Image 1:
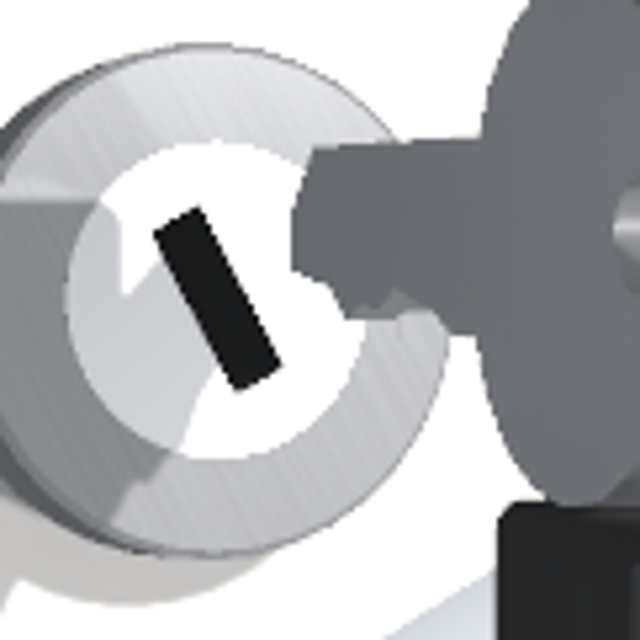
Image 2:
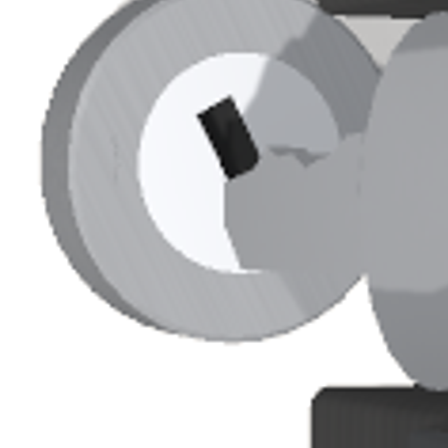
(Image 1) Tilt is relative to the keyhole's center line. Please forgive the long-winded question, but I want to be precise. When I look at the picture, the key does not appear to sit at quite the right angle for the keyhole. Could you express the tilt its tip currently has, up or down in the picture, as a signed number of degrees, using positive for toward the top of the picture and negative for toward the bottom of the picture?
+3°
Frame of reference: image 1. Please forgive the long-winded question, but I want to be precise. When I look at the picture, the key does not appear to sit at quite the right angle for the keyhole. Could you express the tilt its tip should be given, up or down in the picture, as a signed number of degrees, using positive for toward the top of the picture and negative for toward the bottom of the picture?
-3°
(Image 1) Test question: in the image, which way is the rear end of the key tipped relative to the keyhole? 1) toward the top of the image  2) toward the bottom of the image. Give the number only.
2
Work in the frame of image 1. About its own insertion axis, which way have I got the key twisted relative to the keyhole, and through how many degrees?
Clockwise, through 29 degrees.
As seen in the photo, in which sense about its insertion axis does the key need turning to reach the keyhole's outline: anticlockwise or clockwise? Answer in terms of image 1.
anticlockwise
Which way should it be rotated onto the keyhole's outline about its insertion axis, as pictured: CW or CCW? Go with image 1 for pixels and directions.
CCW
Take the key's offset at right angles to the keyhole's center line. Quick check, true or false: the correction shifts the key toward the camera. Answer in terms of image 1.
True
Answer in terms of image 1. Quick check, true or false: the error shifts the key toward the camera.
False
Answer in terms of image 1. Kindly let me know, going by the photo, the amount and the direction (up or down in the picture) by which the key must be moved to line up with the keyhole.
Down, 2 mm
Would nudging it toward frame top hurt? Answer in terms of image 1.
Yes
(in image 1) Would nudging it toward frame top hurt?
Yes
